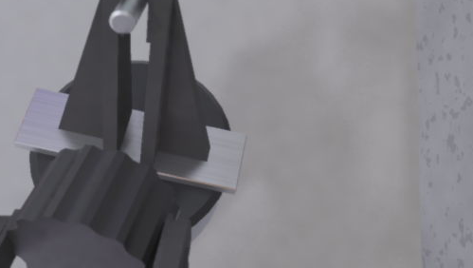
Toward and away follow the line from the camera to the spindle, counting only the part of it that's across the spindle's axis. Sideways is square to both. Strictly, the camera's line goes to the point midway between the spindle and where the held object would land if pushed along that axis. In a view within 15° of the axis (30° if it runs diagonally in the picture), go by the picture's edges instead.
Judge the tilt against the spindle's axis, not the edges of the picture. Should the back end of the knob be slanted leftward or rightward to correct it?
It should be slanted rightward.
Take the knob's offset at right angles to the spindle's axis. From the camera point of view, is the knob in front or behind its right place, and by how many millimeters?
Behind, 42.6 mm
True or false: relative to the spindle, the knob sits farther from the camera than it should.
True
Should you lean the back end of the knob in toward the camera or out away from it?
toward
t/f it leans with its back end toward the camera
false
